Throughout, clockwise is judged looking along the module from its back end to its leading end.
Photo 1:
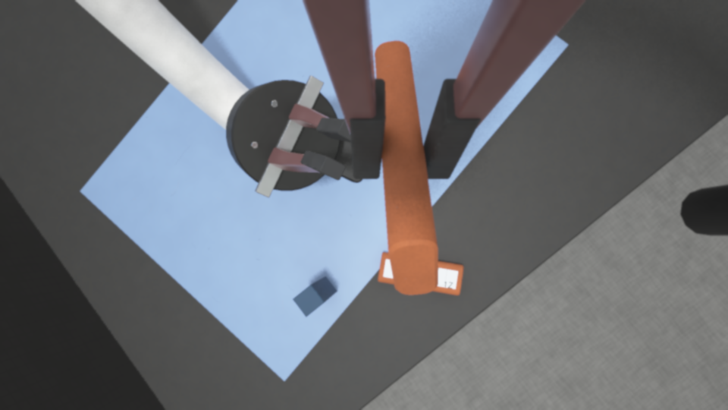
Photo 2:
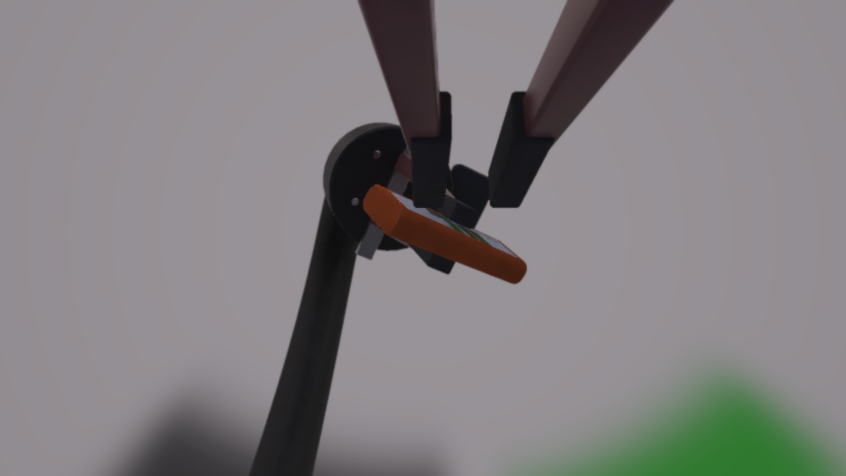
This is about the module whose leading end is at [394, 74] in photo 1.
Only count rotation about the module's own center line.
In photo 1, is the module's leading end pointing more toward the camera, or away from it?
away
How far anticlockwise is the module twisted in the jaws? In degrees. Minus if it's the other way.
8
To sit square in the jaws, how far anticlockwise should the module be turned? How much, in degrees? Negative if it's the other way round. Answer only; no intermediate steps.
-8
